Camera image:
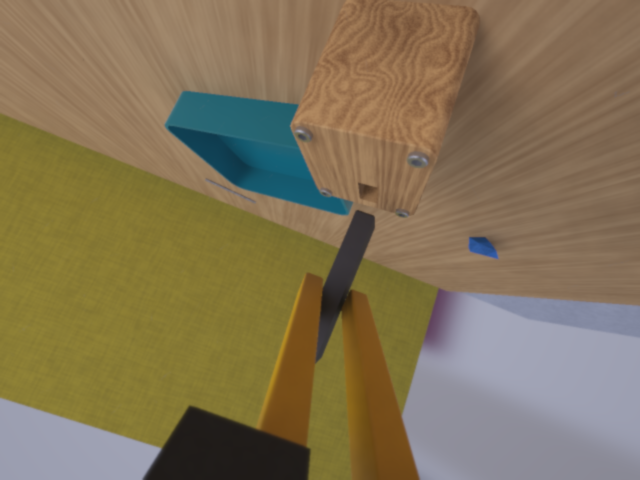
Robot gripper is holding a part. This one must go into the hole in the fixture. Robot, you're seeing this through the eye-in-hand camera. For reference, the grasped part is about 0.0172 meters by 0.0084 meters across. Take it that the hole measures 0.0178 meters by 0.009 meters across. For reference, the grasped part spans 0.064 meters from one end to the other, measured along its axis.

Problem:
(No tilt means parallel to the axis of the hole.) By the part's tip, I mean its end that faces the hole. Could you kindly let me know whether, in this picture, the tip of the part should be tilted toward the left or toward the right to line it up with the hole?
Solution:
The tip should be tilted toward the left.
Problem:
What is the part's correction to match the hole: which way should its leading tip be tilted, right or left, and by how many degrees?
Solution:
Left, 3 degrees
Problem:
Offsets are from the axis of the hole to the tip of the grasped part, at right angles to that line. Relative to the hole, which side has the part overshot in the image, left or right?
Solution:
Right
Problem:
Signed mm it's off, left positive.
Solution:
-2.9 mm
